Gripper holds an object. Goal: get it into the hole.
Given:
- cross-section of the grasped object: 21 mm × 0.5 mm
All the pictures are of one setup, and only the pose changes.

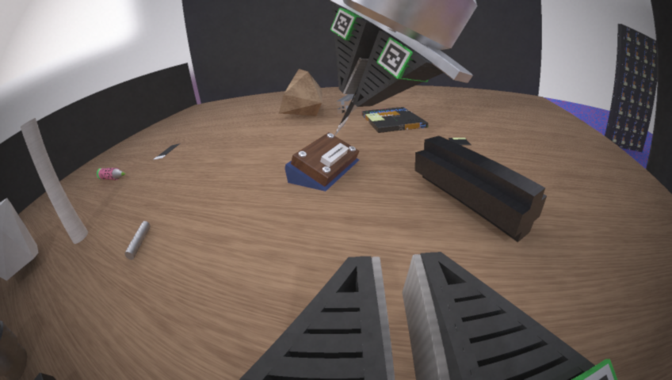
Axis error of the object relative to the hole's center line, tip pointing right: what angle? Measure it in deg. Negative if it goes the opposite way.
-5
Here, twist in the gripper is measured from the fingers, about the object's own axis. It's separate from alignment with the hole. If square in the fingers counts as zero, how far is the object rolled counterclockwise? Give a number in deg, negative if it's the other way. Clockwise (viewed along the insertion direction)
30
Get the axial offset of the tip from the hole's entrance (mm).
24.0 mm

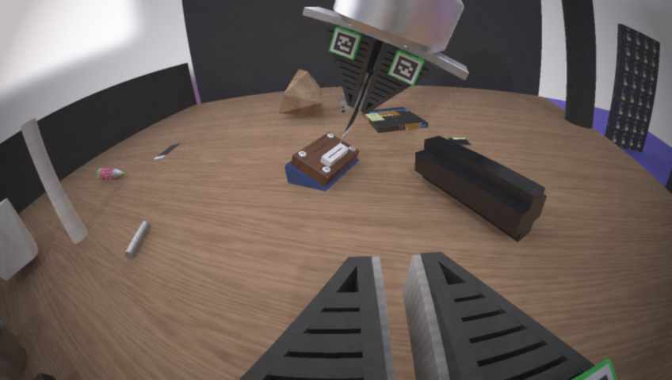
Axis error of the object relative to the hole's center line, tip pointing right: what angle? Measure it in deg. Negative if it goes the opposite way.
-3
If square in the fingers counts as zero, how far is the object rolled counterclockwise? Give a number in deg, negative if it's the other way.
0
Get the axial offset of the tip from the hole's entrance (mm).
16.1 mm
